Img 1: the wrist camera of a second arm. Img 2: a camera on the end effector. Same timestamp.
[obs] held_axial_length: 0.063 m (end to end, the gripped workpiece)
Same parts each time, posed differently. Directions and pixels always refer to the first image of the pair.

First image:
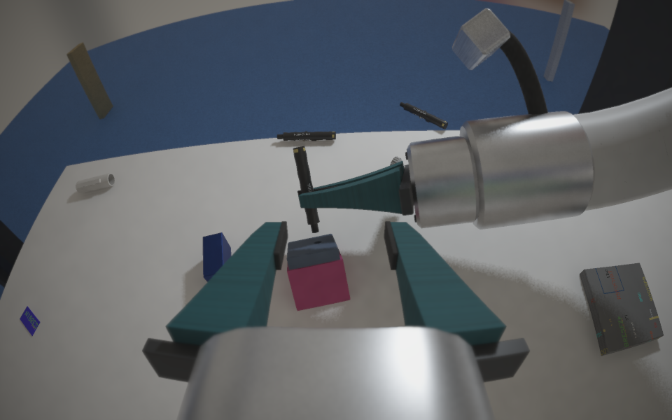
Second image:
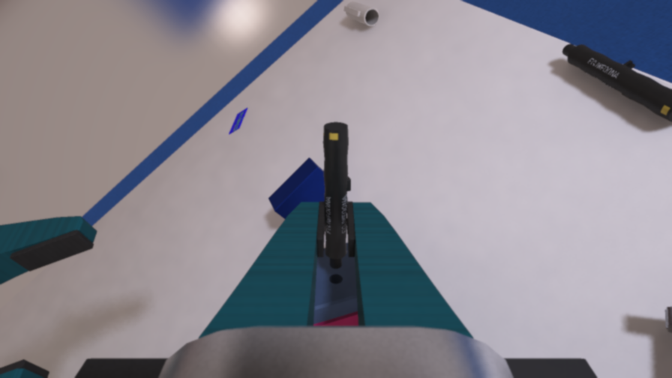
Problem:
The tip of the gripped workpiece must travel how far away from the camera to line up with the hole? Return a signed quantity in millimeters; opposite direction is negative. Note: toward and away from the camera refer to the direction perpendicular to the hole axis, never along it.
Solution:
0.0
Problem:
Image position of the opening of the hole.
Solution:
(317, 242)

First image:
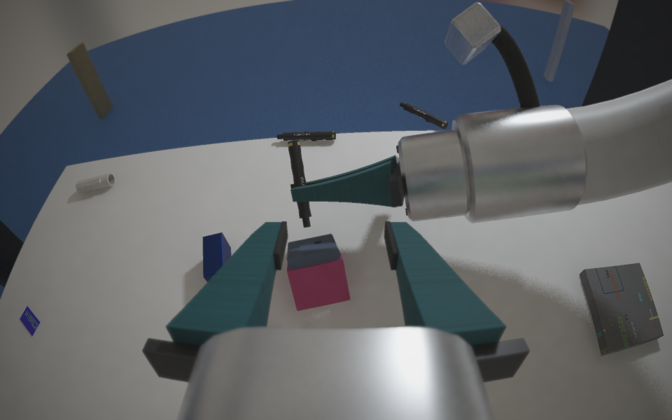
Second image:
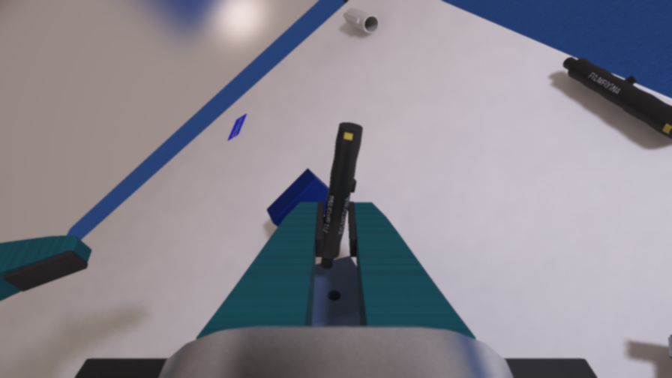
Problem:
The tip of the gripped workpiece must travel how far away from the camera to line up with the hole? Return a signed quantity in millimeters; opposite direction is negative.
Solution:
+1.4
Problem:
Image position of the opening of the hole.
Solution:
(317, 242)

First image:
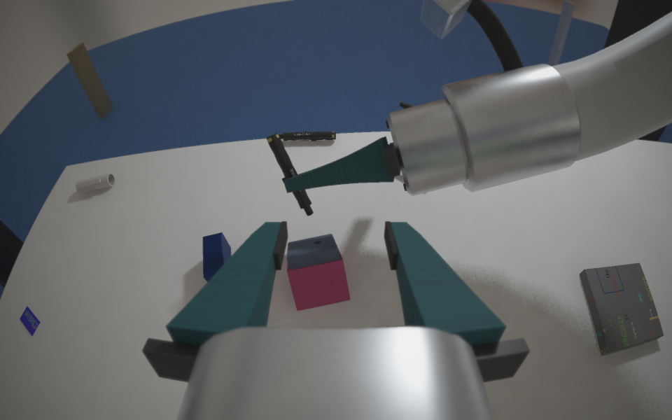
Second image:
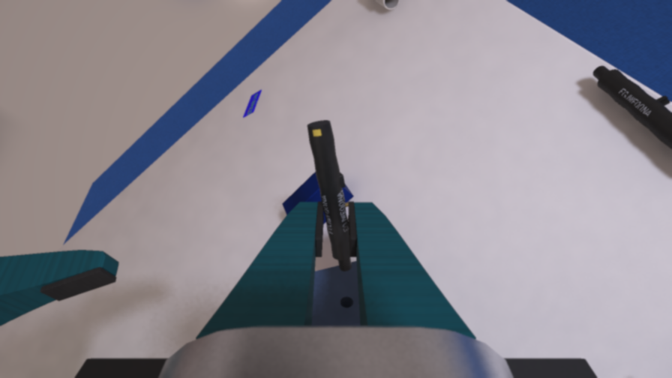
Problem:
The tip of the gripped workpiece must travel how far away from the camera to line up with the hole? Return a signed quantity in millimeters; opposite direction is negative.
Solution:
+0.3
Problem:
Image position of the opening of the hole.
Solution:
(317, 242)
